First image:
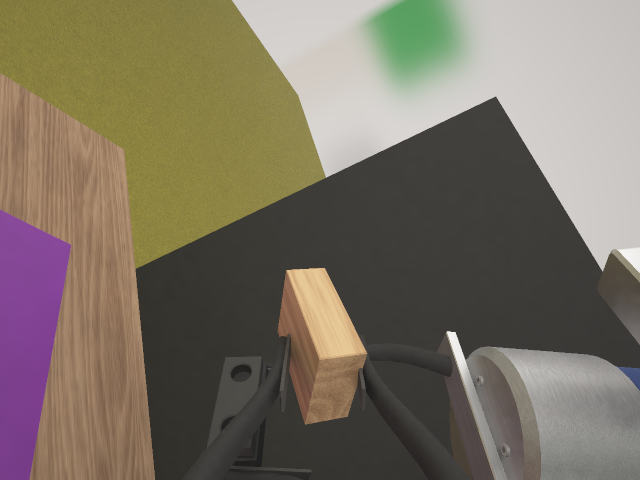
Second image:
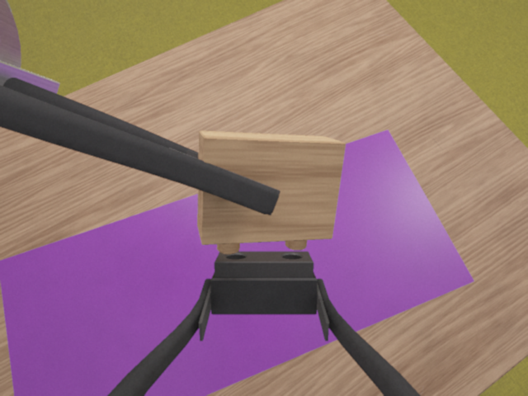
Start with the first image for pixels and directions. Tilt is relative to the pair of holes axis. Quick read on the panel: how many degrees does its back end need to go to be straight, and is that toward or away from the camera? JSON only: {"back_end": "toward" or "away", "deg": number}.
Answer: {"back_end": "toward", "deg": 2}
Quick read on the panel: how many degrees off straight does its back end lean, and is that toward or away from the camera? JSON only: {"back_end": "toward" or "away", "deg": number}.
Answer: {"back_end": "away", "deg": 2}
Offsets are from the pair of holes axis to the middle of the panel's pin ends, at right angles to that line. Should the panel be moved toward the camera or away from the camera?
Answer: away from the camera
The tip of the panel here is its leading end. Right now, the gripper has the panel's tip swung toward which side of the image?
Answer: Left
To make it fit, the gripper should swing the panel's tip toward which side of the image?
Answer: Right
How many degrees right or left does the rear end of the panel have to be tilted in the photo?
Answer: 11° left.
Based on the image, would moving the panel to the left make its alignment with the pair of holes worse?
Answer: No
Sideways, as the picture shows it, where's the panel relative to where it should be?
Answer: Too far right
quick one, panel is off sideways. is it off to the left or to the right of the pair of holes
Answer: to the right
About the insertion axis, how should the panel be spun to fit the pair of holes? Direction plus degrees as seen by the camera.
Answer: CW 16°
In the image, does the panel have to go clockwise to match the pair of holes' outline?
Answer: Yes.
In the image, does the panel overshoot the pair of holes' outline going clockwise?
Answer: No.
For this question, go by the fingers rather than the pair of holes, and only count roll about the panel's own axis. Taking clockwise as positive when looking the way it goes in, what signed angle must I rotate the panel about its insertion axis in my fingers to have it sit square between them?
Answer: 16°
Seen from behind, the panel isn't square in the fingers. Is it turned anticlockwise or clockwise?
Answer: anticlockwise
